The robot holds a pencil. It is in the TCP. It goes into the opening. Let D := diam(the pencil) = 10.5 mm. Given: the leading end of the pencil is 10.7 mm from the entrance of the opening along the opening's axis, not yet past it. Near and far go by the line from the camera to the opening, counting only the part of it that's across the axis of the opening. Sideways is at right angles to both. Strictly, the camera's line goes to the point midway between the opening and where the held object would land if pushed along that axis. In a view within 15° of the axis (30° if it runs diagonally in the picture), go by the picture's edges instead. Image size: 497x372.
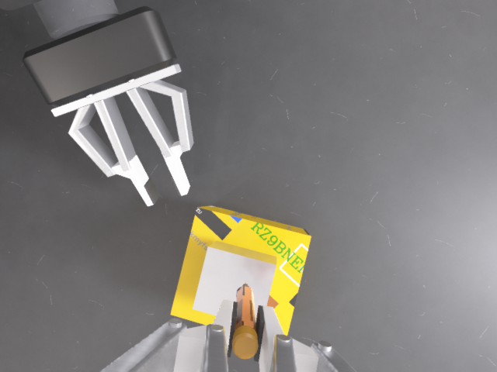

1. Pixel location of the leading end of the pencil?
x=245, y=282
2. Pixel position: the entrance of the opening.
x=243, y=294
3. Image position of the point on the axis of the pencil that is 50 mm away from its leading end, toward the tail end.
x=245, y=309
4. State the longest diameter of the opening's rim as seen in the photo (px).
15 px
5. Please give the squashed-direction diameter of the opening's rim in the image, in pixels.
15 px
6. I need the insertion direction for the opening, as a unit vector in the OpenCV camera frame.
[0.10, 0.04, 0.99]
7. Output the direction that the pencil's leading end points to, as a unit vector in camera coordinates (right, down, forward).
[-0.01, 0.03, 1.00]
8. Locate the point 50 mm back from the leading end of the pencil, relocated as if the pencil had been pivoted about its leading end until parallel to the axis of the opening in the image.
x=235, y=308
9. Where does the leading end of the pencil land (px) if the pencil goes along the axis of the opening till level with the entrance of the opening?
x=247, y=278
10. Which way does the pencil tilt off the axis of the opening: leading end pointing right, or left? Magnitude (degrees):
Left, 6°
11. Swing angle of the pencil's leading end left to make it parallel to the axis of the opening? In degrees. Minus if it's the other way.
-6
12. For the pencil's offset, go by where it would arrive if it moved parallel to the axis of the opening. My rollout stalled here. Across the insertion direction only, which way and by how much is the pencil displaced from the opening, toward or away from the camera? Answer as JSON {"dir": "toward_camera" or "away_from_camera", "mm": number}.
{"dir": "toward_camera", "mm": 11}
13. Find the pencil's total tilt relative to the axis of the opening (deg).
6°
